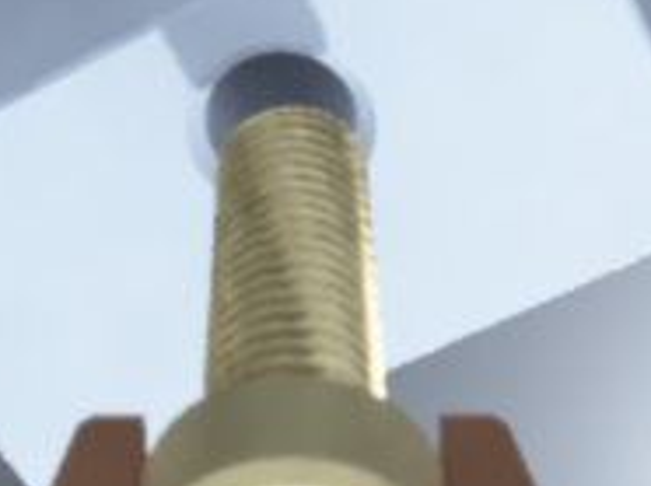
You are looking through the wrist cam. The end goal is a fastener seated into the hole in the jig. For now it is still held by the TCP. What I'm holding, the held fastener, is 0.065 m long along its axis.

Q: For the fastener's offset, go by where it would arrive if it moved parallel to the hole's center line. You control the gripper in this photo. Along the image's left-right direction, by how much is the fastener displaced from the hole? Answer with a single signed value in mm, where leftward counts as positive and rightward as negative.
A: -1.3 mm
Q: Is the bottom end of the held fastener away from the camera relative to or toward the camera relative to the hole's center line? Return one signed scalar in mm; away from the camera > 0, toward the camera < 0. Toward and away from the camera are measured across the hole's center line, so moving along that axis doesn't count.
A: 0.0
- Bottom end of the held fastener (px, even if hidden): (292, 170)
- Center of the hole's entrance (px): (280, 129)
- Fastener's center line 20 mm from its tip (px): (292, 276)
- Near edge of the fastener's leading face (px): (293, 108)
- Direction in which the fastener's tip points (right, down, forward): [0.00, -0.55, 0.83]
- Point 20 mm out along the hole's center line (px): (279, 227)
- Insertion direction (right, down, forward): [0.00, -0.55, 0.83]
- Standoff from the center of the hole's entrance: 8.8 mm
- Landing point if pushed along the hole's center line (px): (292, 129)
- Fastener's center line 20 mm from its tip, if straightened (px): (292, 276)
